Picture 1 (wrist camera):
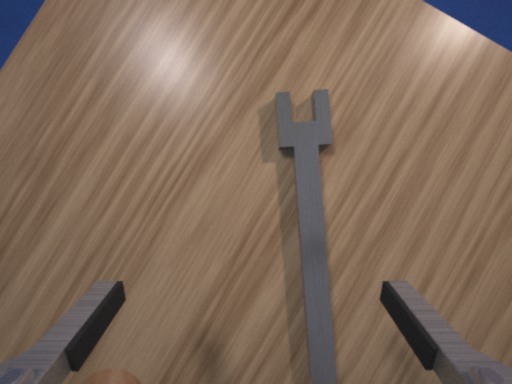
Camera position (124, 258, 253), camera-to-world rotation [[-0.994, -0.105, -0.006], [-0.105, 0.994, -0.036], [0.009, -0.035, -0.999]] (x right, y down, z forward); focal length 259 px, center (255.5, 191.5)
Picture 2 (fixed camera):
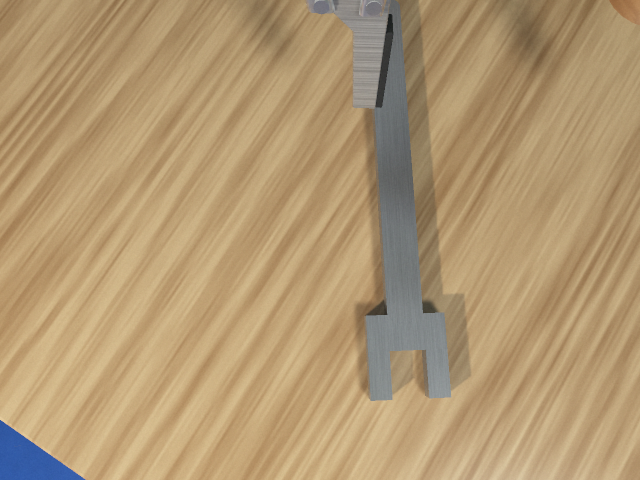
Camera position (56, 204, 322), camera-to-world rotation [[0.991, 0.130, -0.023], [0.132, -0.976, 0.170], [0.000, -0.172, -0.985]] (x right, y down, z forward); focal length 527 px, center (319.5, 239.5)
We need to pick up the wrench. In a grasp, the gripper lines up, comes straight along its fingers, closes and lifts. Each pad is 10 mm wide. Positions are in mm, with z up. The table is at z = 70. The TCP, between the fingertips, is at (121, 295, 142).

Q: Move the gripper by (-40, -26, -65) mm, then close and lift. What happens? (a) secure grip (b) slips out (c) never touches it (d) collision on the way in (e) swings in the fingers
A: a

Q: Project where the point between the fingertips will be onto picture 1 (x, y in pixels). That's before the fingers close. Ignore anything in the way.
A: (315, 225)
